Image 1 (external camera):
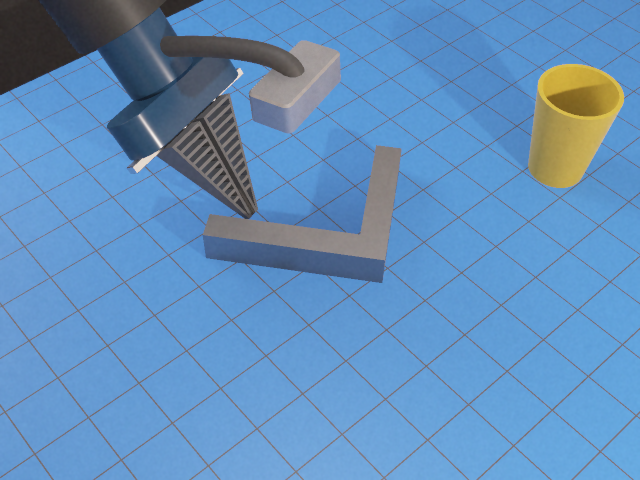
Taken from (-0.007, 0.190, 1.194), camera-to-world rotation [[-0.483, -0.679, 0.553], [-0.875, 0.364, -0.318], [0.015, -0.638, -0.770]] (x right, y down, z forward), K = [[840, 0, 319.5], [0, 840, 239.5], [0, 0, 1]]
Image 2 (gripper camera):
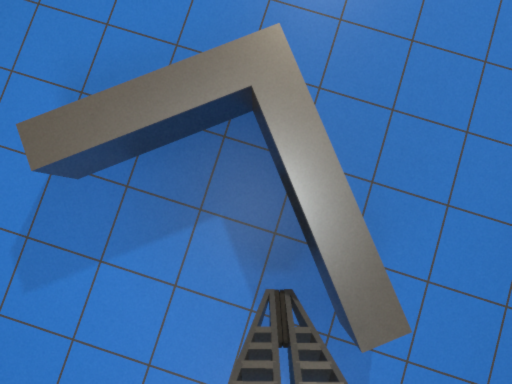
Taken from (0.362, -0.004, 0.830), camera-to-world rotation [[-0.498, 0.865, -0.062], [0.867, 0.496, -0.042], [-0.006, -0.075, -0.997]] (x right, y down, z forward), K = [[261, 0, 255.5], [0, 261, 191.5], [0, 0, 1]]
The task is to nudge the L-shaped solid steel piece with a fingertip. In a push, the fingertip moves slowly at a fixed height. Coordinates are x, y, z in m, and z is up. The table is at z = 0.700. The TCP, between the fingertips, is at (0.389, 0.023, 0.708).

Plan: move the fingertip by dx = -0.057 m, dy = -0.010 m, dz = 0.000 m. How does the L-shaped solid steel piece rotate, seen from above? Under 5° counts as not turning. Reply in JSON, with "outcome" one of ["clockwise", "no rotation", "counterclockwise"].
{"outcome": "counterclockwise"}
